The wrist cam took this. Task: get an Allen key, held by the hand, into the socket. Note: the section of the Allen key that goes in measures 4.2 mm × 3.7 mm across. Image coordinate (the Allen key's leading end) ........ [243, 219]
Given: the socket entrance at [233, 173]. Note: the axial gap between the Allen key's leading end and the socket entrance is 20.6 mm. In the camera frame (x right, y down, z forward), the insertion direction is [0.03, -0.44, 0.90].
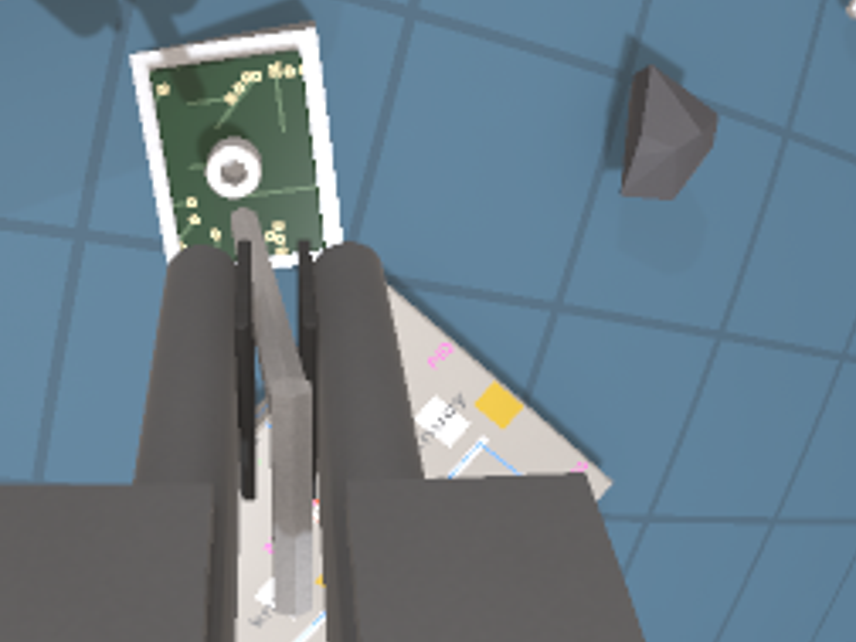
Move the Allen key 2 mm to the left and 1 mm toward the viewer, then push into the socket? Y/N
No. Swing the Allen key's rear end 5° to the left and 4° away from the viewer, pivoting on its tip. Turn it 6° anticlockwise, as seen from its rear end. Then make that move, and slide it straight in.
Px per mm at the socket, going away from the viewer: 5.8
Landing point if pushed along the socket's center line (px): [247, 179]
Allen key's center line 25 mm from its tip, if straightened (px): [236, 285]
